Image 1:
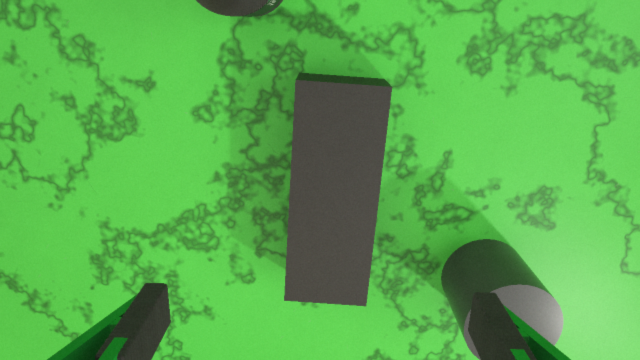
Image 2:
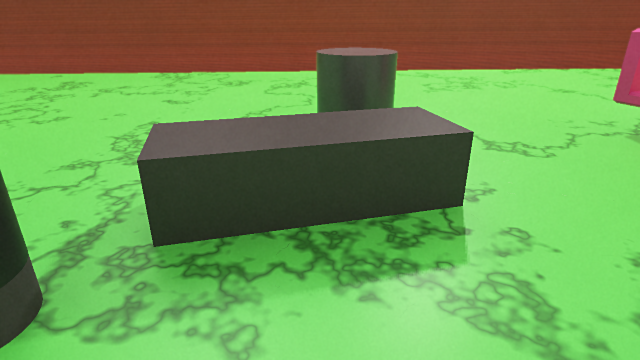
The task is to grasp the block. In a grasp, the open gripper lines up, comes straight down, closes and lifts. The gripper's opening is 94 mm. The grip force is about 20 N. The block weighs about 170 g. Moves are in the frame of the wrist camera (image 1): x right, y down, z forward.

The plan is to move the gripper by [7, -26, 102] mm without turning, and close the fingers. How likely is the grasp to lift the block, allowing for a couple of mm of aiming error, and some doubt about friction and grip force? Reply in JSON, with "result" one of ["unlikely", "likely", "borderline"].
{"result": "borderline"}

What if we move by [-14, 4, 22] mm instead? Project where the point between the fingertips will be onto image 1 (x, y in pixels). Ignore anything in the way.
[282, 301]

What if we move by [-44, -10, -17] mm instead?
[160, 288]

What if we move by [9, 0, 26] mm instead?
[343, 288]

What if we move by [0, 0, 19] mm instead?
[319, 293]

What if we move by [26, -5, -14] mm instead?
[411, 303]

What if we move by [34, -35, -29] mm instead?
[454, 198]

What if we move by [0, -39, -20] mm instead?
[319, 185]
